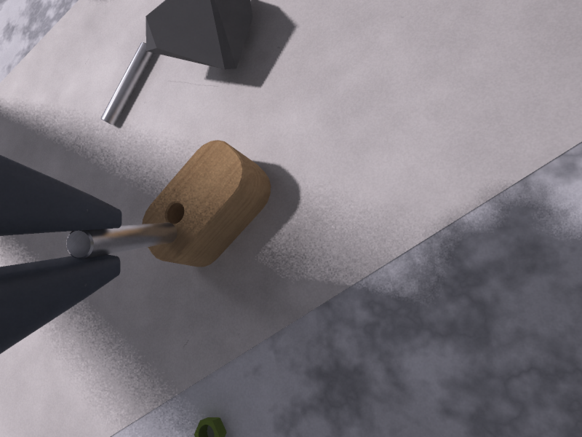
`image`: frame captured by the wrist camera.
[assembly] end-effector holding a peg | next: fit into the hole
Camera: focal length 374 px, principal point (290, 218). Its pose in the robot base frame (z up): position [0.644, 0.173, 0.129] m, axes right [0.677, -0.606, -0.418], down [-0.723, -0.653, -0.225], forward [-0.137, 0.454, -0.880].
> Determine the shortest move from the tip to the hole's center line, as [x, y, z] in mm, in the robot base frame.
[6.1, 5.2, 0.0]
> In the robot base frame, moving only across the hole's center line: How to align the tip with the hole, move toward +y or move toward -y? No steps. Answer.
+y
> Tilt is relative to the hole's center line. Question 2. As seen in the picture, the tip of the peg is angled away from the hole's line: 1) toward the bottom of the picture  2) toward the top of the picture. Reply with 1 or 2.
2
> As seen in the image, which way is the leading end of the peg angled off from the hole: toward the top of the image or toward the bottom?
top
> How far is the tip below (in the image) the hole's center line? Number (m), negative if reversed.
0.008
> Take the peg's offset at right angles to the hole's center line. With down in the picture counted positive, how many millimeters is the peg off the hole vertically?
8 mm
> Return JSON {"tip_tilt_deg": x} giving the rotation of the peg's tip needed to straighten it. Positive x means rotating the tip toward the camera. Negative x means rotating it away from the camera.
{"tip_tilt_deg": 19}
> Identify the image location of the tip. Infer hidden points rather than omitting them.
(168, 232)
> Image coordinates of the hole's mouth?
(174, 212)
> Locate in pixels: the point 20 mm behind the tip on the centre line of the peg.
(138, 236)
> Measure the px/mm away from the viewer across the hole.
1.9
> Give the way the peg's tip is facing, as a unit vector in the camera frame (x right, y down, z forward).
[0.16, -0.02, 0.99]
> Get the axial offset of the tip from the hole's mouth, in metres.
0.001
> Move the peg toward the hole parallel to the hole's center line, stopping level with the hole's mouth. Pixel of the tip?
(170, 233)
